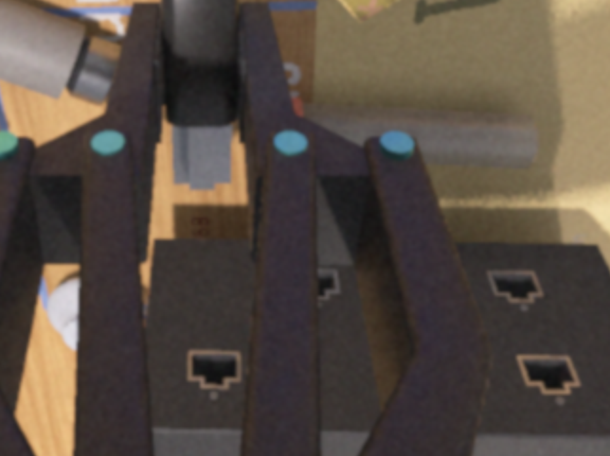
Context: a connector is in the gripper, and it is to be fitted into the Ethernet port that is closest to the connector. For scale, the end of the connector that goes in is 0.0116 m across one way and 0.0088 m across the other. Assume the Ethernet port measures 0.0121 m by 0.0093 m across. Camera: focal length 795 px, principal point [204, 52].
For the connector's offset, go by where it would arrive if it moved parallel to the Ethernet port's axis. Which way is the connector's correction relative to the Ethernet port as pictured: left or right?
Right

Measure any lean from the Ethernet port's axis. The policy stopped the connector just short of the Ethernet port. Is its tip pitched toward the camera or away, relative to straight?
Its tip is pitched toward the camera.

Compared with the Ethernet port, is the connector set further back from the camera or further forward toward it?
Further forward

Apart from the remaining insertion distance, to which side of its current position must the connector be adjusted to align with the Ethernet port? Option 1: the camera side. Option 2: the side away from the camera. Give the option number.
2
